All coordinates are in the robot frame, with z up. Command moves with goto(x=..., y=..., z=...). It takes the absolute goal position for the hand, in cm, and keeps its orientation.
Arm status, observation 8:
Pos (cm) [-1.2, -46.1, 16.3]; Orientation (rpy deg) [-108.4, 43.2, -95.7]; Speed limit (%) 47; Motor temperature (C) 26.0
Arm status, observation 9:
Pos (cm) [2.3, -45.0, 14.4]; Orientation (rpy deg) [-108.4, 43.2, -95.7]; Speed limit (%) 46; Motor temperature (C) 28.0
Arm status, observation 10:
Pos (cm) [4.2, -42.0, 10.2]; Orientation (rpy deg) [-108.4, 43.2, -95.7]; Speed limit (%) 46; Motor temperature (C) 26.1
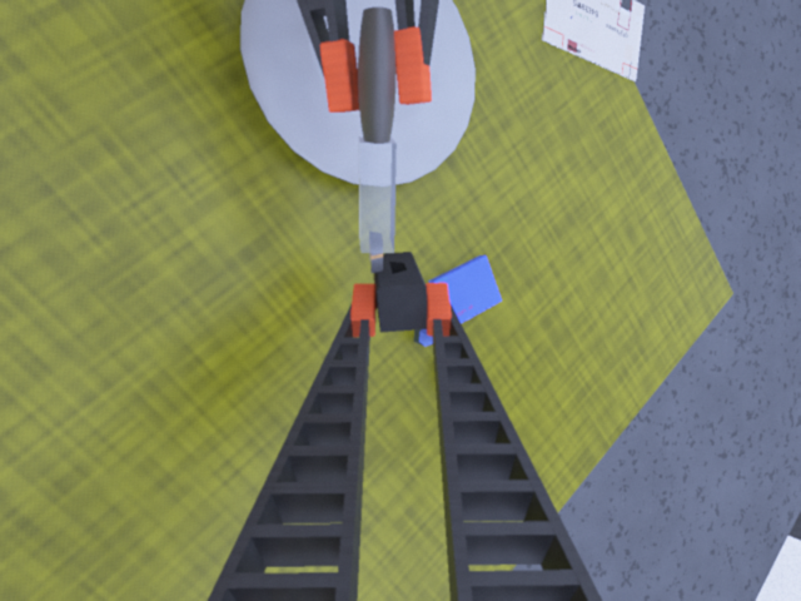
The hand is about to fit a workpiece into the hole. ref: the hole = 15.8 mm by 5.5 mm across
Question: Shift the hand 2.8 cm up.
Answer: goto(x=4.2, y=-42.0, z=13.0)
